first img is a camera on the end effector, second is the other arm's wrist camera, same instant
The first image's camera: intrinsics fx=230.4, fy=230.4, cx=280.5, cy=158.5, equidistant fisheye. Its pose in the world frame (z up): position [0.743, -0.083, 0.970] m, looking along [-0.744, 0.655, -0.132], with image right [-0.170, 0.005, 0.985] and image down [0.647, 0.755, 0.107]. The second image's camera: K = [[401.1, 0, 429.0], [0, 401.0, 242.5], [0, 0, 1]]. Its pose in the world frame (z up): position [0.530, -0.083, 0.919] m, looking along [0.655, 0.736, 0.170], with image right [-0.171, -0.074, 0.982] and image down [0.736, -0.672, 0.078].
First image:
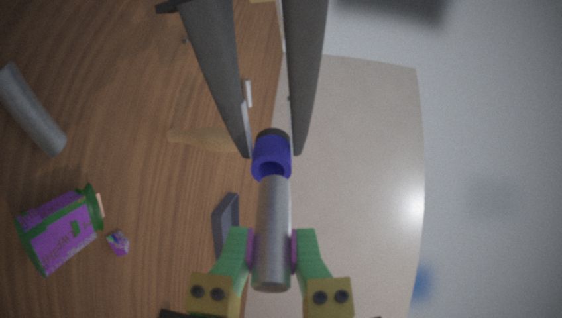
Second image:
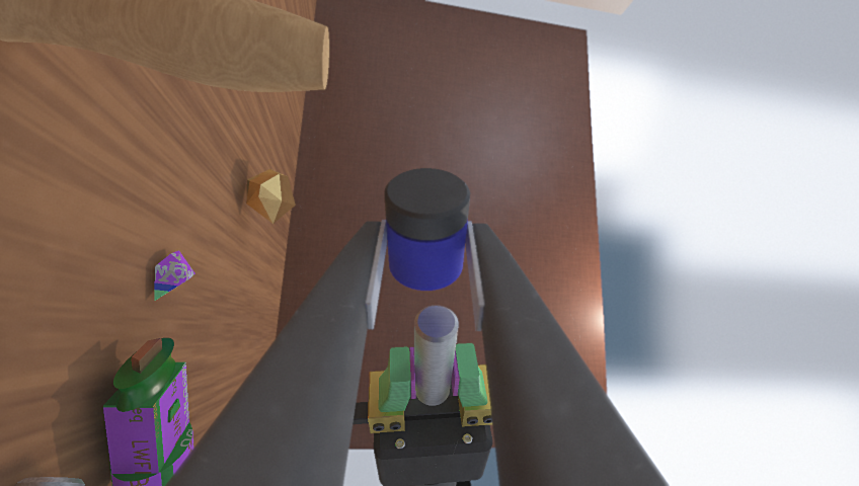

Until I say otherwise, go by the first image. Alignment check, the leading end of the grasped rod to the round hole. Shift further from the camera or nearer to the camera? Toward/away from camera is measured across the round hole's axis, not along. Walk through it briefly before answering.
The first image: leading end at [274, 183], round hole at [270, 171]
The second image: leading end at [436, 321], round hole at [425, 262]
Let g be the gap along the axis, d the offset away from the first image's camera, and s the offset to the right in the first image
s ≈ 2.8 mm
In the first image it looks 6.6 mm out along the axis: 0.7 g + 0.72 d - 0.01 s = 6.6
In the second image it looks 22.8 mm out along the axis: 0.71 g - 0.7 d - 0.11 s = 22.8
Solving: g = 21.3 mm, d = -11.5 mm
=> further
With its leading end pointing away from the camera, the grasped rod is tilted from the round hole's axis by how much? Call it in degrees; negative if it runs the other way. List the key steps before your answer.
Leading end at [274, 183]
50 mm back along its center line: [271, 268]
If it were straight, that would be at [270, 266]
The difference has a component of 2.1 px further from the camera
At about 0.82 px/mm, that's 2.1 / 0.82 = 2.6 mm
Its tail end leans asin(2.6 / 50) = 3° that way, so its leading end points nearer to the camera
=> -3
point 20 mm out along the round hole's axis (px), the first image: [269, 194]
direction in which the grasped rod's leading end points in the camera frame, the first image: [0.02, -0.69, 0.72]
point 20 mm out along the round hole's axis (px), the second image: [425, 297]
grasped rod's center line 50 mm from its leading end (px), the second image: [432, 379]
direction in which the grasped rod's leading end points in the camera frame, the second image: [0.02, -0.70, -0.71]
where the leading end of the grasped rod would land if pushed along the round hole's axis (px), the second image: [438, 284]
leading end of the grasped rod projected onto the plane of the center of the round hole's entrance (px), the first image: [276, 158]
